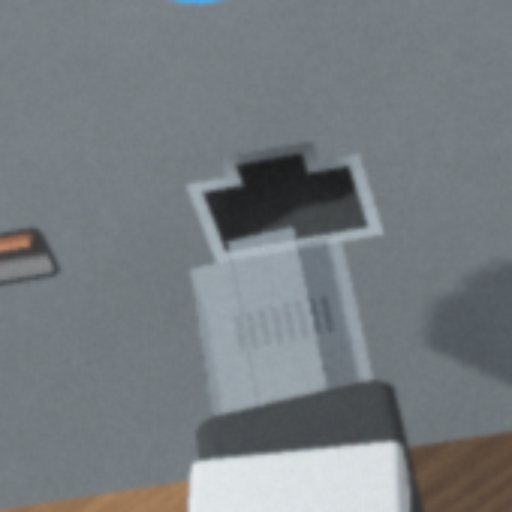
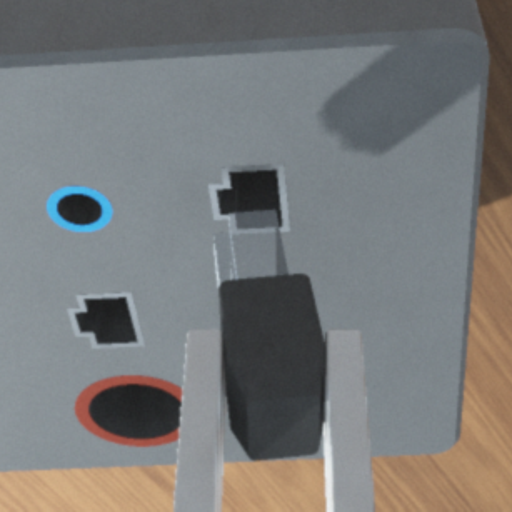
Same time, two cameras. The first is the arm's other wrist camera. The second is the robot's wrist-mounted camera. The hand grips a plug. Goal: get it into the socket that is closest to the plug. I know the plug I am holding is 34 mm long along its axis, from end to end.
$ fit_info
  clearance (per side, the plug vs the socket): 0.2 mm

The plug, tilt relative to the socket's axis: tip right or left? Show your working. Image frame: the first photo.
Tip at (272, 276)
10 mm back along its center line: (292, 382)
If it were straight, that would be at (269, 375)
The difference has a component of 23.1 px right
At about 13.69 px/mm, that's 23.1 / 13.69 = 1.7 mm
Its back end leans asin(1.7 / 10) = 10° that way, so its tip points left
Answer: left
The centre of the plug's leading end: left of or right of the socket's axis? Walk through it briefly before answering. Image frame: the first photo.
Tip at (272, 276), socket at (286, 209)
Gap along the axis ≈ 7.7 mm
Pushed straight in, it lands at (273, 206)
Its miss has a component of 12.7 px left
Scale that way ≈ 12.48 px/mm
Offset = 12.7 / 12.48 = 1.0 mm
Answer: left
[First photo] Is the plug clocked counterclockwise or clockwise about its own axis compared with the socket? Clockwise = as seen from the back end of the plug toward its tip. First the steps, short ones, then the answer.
Across its tip, its midline runs from (198, 293) to (345, 259)
Matched to the socket, that would run from (199, 296) to (344, 255)
So it's rolled about 4° clockwise
Answer: clockwise
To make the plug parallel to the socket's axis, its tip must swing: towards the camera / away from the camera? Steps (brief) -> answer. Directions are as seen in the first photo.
If it were straight, the plug would be seen about 46° from end-on
It's seen about 52° from end-on
Its back end leans 52 - 46 = 6° away from the camera, so its tip points towards the camera
Answer: away
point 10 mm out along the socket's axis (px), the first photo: (284, 300)
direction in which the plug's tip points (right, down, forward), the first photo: [-0.17, -0.71, 0.68]
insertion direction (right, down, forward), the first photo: [0.00, -0.65, 0.76]
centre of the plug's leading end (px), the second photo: (252, 242)
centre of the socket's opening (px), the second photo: (256, 200)
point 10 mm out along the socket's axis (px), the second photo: (255, 250)
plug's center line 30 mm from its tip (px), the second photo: (279, 402)
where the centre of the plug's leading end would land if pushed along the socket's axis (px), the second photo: (253, 204)
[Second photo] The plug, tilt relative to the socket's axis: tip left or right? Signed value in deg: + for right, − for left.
-7
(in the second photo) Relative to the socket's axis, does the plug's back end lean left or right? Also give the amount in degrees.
right, 7°
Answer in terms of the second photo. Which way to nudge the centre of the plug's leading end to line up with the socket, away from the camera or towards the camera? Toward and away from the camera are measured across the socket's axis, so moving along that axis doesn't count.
towards
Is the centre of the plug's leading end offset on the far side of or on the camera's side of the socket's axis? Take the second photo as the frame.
far side
